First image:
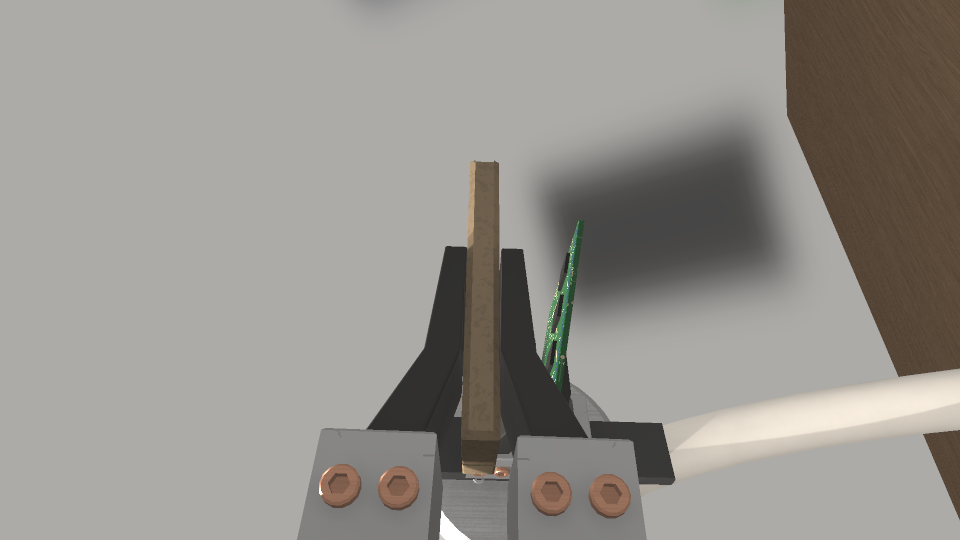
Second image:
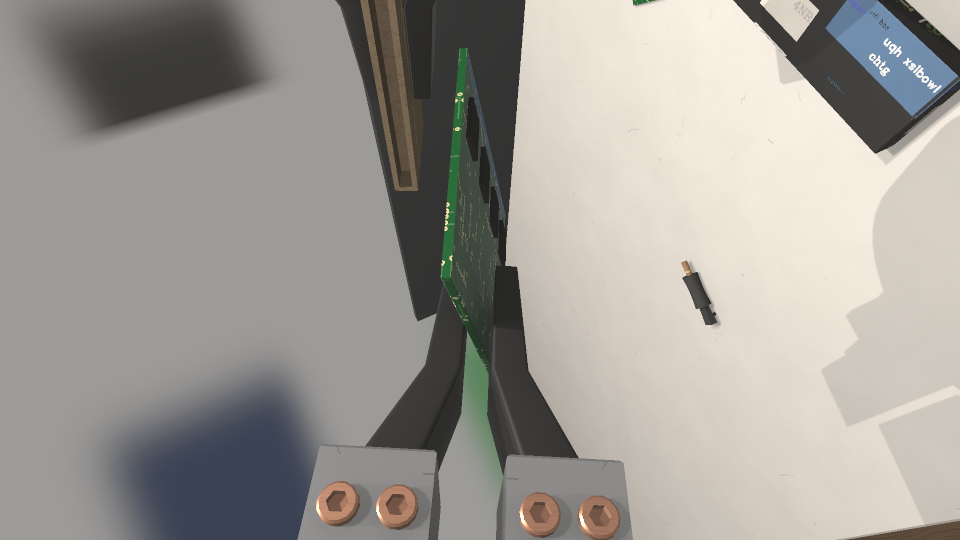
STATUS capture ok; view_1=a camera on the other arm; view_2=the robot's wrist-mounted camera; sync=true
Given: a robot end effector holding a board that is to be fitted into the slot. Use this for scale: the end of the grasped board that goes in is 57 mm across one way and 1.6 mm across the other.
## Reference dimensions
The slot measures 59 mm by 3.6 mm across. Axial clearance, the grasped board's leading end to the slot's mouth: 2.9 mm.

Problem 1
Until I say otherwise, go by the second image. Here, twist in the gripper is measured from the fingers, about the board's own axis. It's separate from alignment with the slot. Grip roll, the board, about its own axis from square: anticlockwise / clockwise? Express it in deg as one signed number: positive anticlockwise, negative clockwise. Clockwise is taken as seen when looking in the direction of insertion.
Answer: 11
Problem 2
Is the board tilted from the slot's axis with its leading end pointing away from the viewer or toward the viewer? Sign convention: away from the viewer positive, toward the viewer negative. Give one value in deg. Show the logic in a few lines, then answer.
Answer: If it were straight, the board would be seen about 48° from end-on
It's seen about 48° from end-on
Its back end leans 48 - 48 = 0°
Final answer: 0
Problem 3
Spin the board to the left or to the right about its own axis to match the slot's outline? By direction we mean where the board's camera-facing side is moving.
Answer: right
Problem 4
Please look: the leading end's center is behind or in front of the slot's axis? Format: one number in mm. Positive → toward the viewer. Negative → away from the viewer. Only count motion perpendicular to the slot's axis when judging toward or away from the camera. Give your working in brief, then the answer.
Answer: The second image: leading end at (486, 146), slot at (393, 107)
The first image: leading end at (569, 309), slot at (480, 335)
Let g be the gap along the axis, d the offset away from the second image's camera, and s the offset to the right in the second image
s ≈ 22.3 mm
In the second image it looks 5.2 mm out along the axis: 0.7 g + 0.71 d - 0.09 s = 5.2
In the first image it looks -7.1 mm out along the axis: 0.44 g - 0.89 d - 0.09 s = -7.1
Solving: g = 3.0 mm, d = 7.2 mm
Final answer: -7.2
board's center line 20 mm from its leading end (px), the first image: (555, 343)
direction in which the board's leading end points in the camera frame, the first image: [0.05, -0.53, -0.85]
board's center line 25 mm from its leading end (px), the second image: (483, 232)
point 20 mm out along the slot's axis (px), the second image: (385, 175)
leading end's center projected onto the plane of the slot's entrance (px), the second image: (486, 137)
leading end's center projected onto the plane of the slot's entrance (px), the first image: (571, 303)
